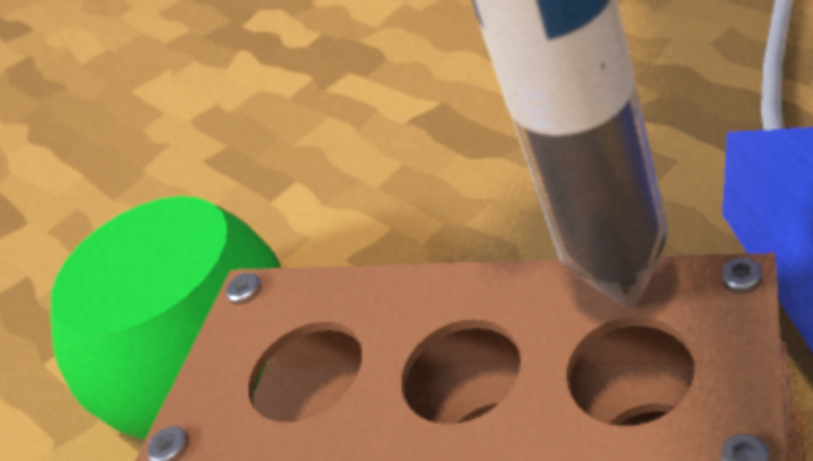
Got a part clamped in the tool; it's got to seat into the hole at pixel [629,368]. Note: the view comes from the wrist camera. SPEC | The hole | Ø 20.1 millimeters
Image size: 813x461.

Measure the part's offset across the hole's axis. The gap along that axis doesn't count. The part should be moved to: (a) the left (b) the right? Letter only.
a
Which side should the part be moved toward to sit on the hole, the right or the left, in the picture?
left
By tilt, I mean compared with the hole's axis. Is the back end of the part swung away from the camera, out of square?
No
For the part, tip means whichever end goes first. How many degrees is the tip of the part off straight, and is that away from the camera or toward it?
4.3°, away from the camera
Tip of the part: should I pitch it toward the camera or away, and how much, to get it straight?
Toward, 4.3°
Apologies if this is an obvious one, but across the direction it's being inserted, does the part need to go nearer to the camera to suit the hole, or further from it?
nearer
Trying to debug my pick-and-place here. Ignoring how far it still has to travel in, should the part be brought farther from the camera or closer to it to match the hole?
Closer
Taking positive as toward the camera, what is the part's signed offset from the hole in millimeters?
-13 mm
